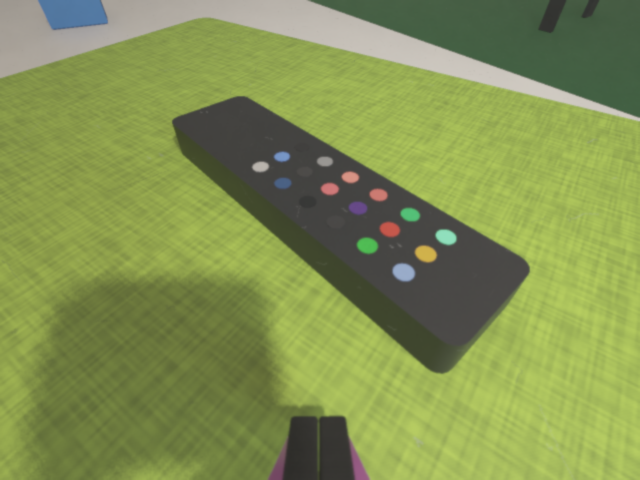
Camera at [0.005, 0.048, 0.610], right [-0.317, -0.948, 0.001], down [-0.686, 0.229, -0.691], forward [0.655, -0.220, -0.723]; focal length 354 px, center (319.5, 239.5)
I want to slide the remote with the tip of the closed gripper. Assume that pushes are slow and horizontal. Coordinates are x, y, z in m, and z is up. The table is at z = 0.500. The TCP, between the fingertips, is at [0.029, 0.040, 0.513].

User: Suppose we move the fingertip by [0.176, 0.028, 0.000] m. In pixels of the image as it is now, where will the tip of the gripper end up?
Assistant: [170, 122]

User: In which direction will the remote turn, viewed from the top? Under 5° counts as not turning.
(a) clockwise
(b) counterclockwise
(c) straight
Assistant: c
